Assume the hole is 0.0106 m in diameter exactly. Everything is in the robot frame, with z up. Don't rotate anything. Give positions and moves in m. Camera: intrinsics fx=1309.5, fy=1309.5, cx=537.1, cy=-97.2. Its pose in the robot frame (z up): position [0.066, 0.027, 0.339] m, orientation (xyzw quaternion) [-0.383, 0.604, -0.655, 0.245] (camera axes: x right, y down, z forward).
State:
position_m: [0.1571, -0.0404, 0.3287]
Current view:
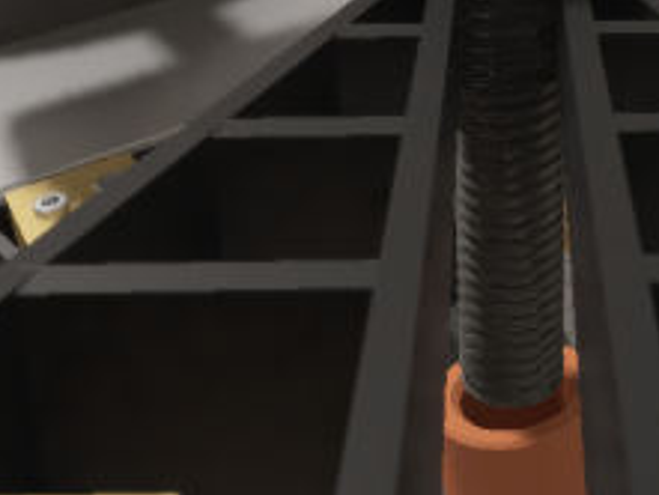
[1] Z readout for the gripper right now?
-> 0.3287

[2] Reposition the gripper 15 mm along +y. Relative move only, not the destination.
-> [0.0000, 0.0150, 0.0000]

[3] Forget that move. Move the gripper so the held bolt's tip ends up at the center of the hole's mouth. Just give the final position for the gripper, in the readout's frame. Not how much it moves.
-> [0.1571, -0.0410, 0.3273]
